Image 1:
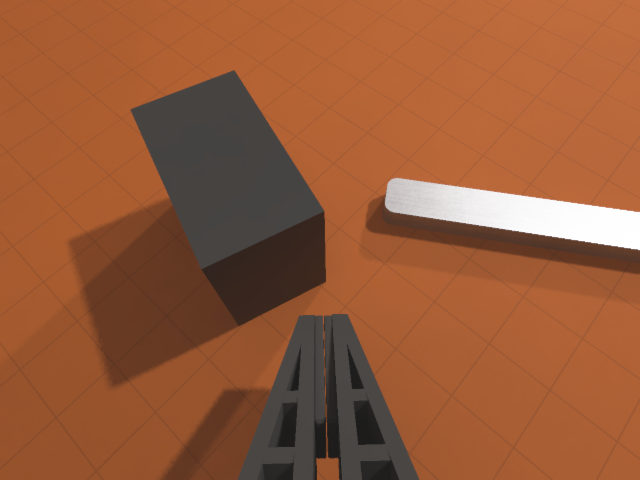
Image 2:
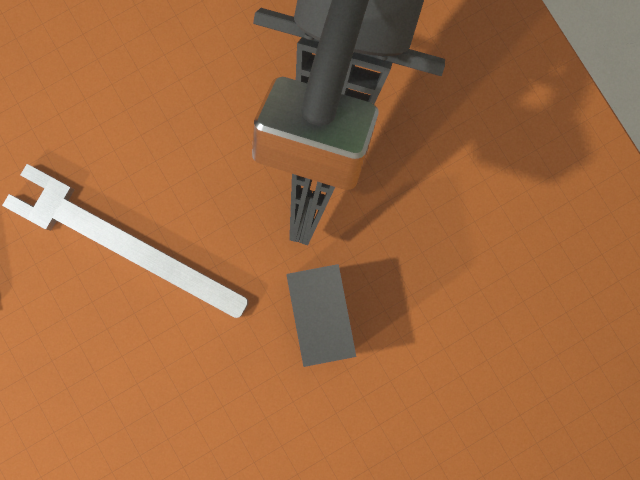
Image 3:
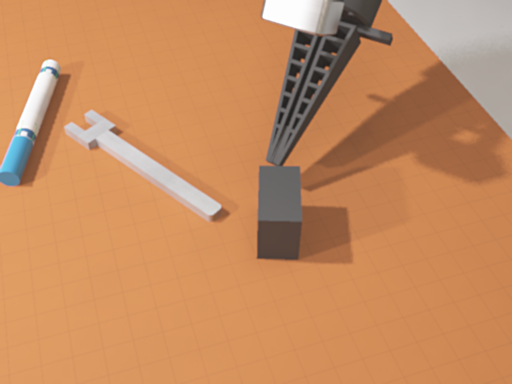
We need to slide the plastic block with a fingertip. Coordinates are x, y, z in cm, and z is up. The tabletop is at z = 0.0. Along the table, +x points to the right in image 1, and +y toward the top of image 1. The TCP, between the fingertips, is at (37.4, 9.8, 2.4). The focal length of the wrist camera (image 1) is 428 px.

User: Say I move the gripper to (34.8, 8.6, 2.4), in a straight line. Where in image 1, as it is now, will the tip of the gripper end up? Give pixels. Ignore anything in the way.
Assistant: (203, 382)

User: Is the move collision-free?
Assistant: Yes

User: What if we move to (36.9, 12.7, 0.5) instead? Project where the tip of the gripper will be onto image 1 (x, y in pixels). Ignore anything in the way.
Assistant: (308, 252)
